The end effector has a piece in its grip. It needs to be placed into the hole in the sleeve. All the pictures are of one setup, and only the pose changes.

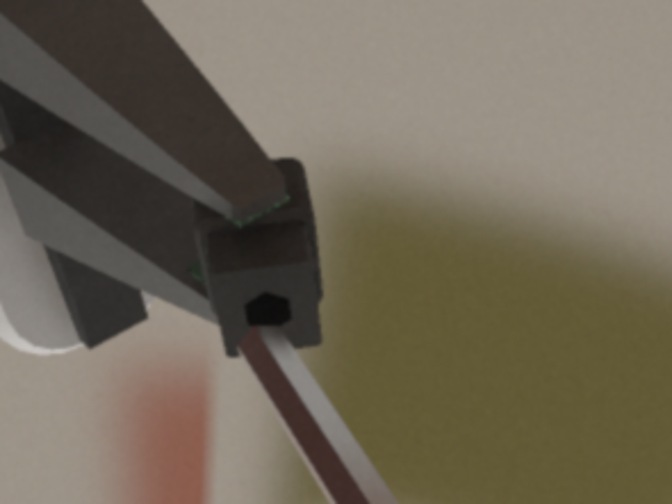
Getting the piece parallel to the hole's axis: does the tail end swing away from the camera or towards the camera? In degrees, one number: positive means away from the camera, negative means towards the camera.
2
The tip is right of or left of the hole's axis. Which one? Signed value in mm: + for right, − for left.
-1.8
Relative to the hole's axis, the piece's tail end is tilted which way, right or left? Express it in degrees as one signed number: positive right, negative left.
17
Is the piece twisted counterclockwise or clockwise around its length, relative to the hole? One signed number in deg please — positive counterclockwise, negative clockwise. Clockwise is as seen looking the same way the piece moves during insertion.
7
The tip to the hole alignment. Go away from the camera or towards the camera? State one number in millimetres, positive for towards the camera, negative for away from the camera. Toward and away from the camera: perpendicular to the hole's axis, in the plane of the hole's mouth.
-0.7
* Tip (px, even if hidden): (259, 343)

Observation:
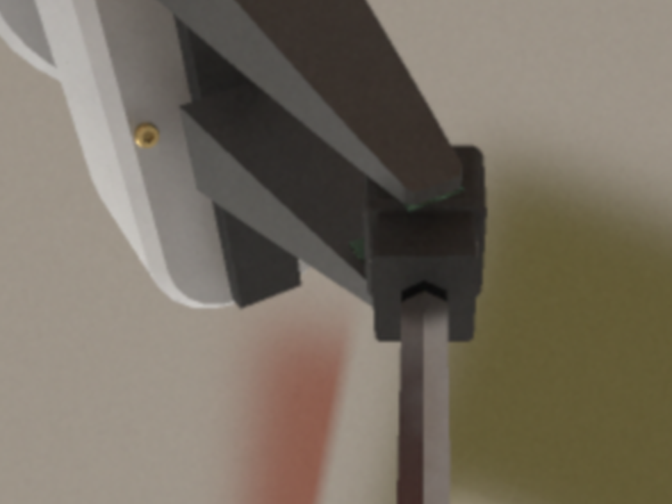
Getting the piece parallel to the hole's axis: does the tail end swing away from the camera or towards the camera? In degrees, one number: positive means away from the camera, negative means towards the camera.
0
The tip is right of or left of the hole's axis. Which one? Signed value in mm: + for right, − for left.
0.0
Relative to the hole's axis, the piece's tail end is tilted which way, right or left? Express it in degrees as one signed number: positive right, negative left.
0
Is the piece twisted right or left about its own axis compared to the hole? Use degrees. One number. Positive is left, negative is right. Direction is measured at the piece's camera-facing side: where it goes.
0
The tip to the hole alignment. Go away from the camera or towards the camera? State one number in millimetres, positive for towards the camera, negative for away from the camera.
0.0
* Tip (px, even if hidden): (424, 310)

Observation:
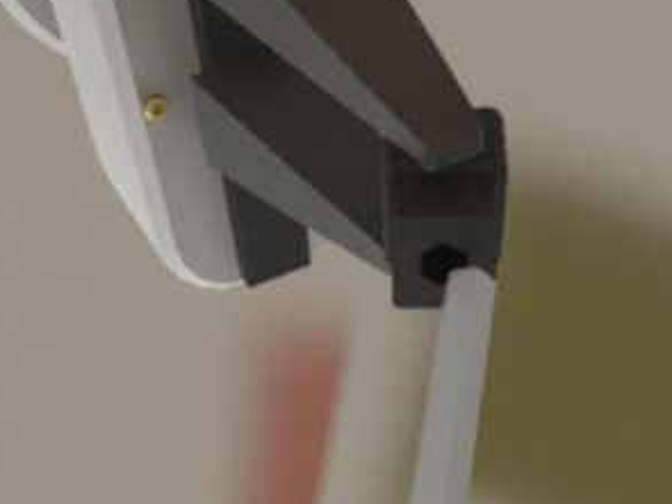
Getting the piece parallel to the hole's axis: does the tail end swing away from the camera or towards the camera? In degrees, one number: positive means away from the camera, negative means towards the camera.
-7
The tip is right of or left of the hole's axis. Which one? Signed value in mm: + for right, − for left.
3.5
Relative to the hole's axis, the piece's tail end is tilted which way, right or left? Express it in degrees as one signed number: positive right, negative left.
-8
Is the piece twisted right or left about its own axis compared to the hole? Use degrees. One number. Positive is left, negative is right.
-12
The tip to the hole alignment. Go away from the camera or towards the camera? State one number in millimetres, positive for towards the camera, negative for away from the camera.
-0.1
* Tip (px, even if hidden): (470, 283)

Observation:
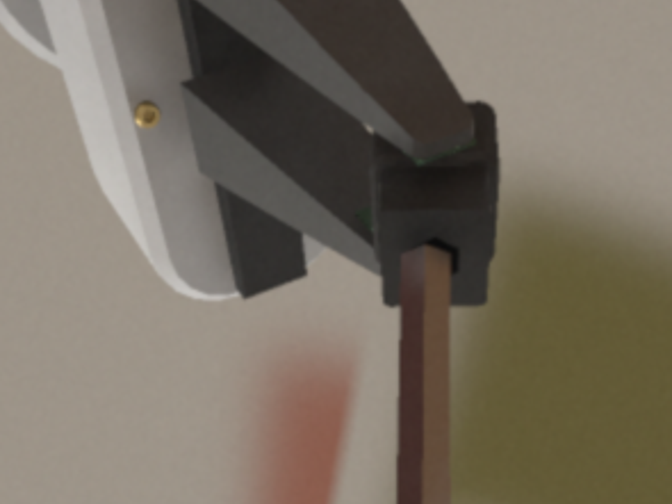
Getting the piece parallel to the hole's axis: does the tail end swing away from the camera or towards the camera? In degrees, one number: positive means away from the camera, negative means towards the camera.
-14
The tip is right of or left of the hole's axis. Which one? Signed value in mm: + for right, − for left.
-1.2
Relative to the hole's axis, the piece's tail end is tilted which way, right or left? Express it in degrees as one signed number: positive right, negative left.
0
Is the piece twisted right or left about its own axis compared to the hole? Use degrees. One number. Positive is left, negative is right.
1
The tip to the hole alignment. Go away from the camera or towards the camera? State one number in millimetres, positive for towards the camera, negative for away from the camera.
-1.2
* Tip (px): (425, 260)

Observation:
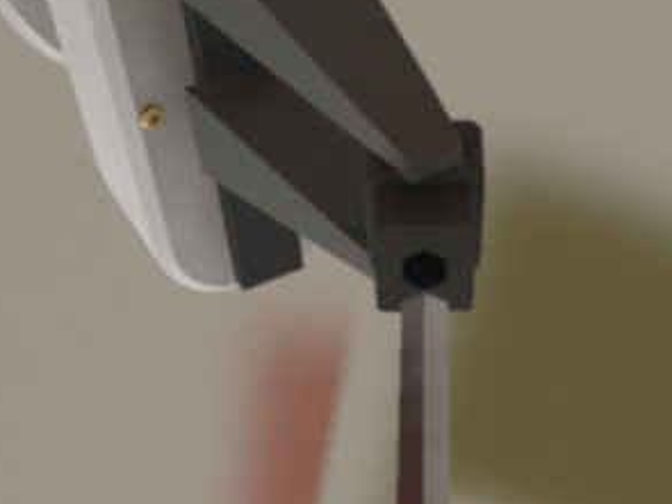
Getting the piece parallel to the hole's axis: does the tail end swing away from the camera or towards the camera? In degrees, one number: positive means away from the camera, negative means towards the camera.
0
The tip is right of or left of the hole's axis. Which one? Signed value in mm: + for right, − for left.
0.0
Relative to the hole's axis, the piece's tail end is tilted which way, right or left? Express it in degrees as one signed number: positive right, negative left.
0
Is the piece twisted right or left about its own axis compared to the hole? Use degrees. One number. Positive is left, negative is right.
0
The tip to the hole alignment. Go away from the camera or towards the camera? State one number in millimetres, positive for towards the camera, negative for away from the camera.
0.0
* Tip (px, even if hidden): (424, 310)

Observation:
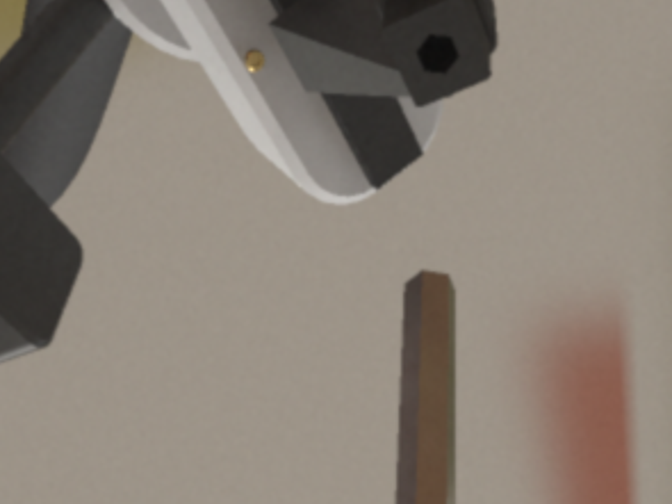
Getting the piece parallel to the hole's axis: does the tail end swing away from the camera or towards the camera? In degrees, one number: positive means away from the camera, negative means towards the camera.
-6
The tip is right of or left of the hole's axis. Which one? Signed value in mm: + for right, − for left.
-1.3
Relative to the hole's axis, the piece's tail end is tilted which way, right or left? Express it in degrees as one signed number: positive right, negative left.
-1
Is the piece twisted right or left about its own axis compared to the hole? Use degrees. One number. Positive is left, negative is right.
-6
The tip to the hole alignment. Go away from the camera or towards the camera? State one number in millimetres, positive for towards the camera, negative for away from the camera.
0.6
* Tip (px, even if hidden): (430, 285)

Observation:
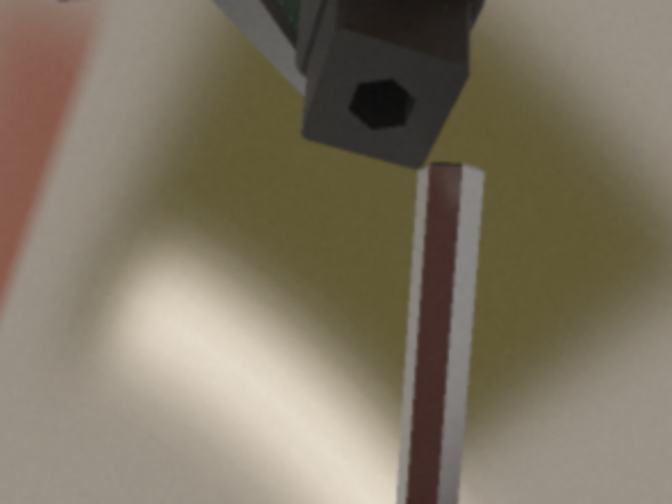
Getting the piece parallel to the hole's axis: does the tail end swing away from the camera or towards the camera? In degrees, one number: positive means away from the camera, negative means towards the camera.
-31
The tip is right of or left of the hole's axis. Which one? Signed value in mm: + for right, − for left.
7.7
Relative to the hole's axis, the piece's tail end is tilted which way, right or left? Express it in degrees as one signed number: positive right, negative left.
-2
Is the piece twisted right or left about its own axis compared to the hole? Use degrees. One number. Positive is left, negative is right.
0
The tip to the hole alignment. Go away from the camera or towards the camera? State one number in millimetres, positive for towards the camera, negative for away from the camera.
3.3
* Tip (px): (451, 168)

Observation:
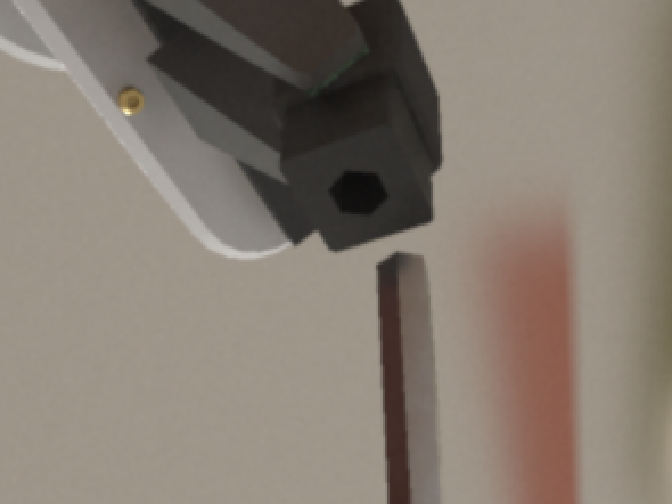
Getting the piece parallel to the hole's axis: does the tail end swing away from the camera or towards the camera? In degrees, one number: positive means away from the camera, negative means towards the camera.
-6
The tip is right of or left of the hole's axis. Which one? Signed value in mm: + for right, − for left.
5.5
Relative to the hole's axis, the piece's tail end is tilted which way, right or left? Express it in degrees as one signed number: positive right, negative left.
2
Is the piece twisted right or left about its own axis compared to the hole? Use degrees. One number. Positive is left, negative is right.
-9
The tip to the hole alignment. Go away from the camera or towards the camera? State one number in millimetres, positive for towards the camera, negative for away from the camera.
11.6
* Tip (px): (402, 266)
